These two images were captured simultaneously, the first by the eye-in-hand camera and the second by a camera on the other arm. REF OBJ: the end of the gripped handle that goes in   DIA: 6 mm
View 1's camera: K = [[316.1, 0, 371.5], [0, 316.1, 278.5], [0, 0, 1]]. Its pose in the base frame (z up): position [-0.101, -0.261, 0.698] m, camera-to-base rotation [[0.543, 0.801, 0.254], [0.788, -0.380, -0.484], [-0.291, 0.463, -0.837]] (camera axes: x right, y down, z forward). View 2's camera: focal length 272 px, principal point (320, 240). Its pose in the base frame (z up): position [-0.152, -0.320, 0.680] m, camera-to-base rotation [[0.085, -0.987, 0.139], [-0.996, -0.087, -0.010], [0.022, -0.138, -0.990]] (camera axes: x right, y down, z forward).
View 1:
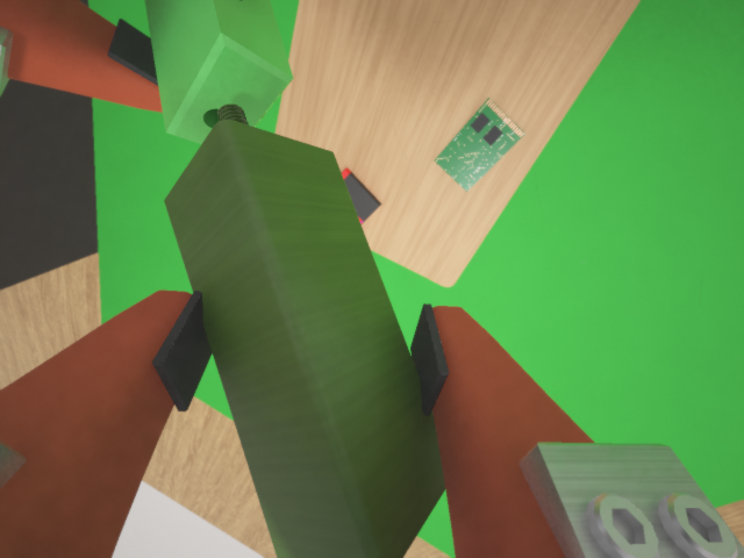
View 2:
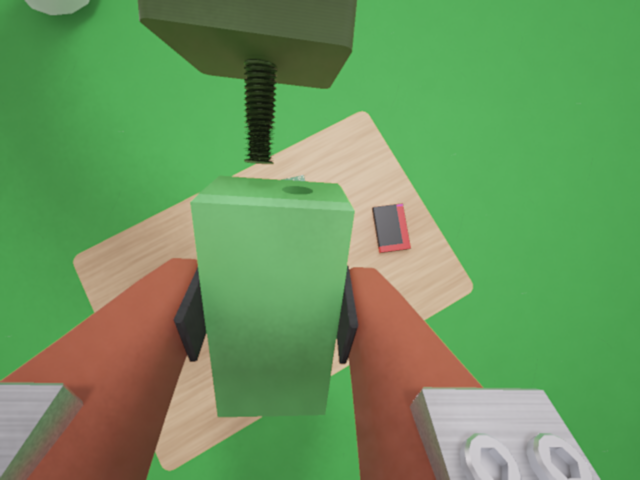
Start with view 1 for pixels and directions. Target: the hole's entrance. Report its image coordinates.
(217, 119)

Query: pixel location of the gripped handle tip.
(230, 112)

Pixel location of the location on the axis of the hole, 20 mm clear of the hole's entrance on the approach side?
(232, 187)

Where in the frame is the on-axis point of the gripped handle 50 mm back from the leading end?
(302, 317)

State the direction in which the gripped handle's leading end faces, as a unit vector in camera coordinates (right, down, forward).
[-0.36, -0.92, 0.14]

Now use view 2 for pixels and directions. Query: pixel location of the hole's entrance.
(297, 190)

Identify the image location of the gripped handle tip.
(259, 163)

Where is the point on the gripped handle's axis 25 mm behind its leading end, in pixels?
(261, 9)

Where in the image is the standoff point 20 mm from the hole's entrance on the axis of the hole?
(302, 82)

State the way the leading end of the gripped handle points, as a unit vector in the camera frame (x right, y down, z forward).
[-0.09, 0.95, 0.31]

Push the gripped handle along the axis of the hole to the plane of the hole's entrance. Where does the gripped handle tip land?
(259, 189)

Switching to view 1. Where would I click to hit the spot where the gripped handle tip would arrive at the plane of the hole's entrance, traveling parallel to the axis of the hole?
(226, 94)

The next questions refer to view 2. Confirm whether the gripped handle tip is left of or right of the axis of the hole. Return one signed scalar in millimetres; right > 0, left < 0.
-8

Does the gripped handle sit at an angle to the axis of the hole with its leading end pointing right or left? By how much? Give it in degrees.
left, 1.2°

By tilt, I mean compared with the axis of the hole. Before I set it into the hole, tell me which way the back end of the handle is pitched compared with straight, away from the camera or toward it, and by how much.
Away from the camera by 7.4°

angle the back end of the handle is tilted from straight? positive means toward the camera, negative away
-7.4°

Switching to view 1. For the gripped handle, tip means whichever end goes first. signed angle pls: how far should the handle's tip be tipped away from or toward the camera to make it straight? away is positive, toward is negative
+4.9°
